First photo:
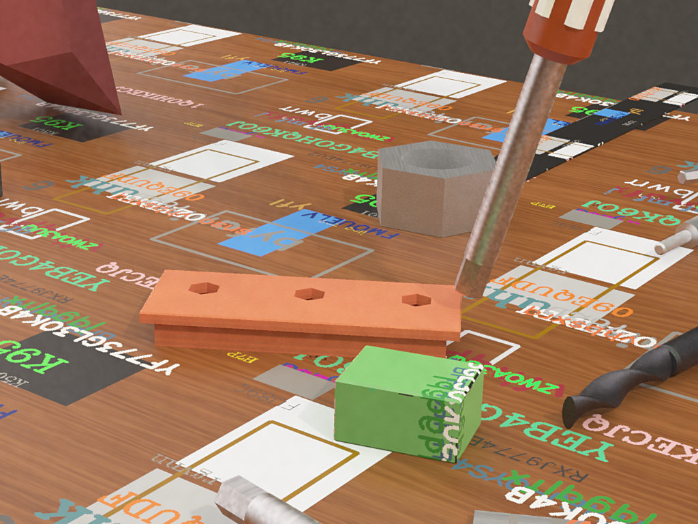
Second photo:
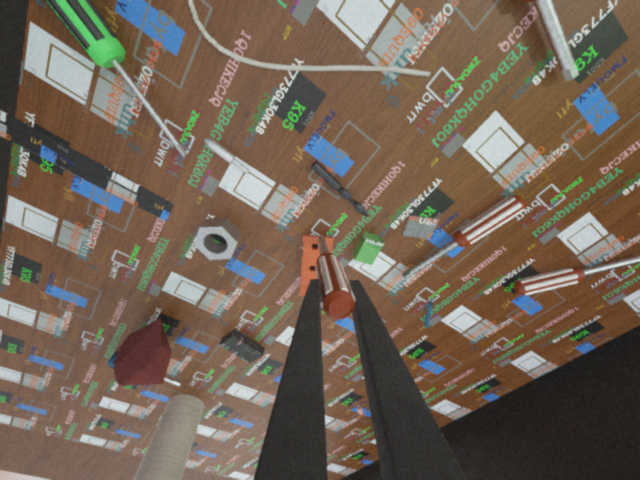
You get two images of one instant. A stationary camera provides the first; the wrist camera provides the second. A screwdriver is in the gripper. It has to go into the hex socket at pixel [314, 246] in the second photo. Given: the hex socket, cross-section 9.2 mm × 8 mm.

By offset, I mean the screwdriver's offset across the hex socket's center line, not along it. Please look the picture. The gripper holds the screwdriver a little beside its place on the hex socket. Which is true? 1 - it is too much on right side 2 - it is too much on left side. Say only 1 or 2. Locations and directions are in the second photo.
1
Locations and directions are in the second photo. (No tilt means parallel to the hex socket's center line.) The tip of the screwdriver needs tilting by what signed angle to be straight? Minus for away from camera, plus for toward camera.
+15°
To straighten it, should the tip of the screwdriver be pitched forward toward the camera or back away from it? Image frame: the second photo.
The tip should be pitched forward toward the camera.
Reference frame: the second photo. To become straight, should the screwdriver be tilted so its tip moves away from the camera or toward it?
It should be tilted so its tip moves toward the camera.
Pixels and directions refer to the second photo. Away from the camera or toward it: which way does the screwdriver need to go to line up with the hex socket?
away
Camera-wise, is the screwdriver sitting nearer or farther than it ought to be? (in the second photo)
nearer
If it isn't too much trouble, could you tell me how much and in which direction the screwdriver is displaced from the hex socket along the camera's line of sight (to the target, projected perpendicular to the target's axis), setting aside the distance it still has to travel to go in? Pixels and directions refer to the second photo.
13.0 mm toward the camera
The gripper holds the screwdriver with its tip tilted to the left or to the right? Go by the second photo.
The tip is tilted to the left.
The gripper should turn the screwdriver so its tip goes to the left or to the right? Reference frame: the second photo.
So the tip goes to the right.
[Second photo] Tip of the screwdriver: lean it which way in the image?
Right
